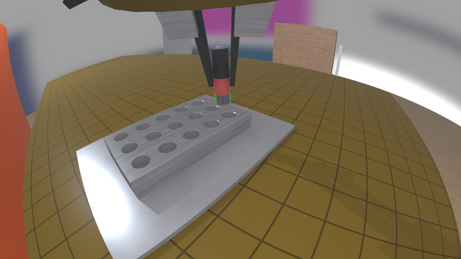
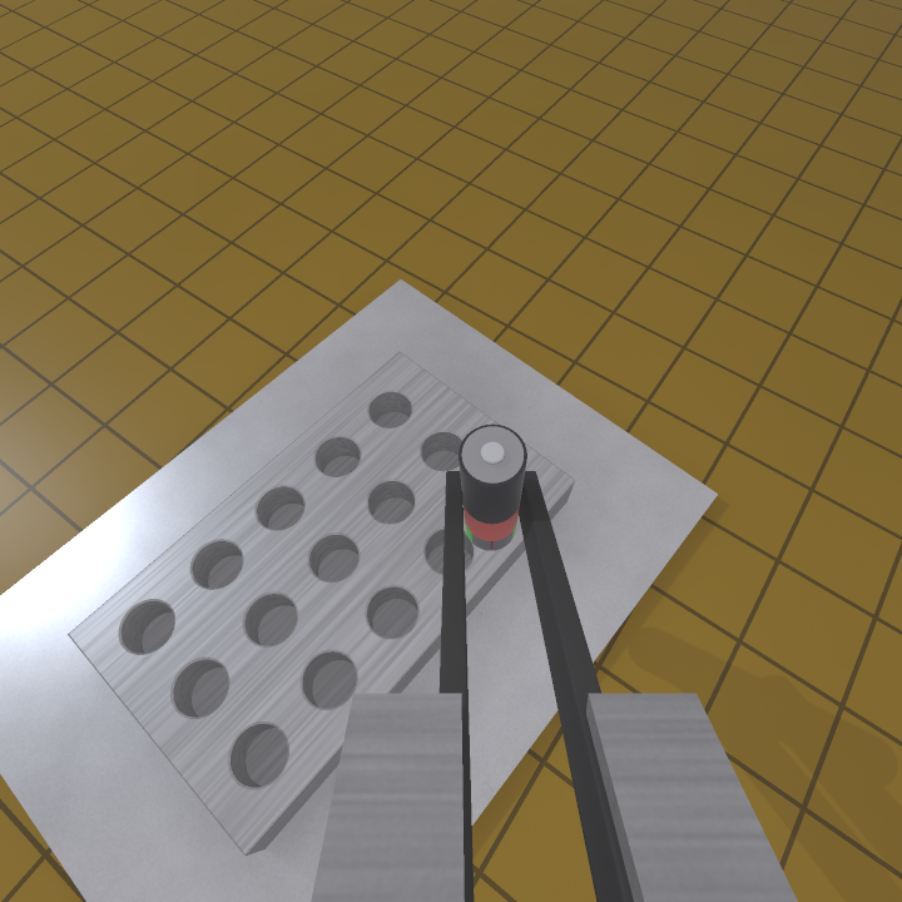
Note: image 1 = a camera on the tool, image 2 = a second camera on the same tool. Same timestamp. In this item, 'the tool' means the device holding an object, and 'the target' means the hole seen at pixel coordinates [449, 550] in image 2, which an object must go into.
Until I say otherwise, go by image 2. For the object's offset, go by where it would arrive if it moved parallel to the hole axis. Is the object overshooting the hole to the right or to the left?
right
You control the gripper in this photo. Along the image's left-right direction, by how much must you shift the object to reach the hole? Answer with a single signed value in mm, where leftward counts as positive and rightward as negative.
+11.9 mm
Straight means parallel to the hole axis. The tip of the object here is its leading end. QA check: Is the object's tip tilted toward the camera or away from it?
The tip is tilted 5° away from the camera.
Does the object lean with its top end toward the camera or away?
toward
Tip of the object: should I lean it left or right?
Left.
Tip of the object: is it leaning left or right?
Right.
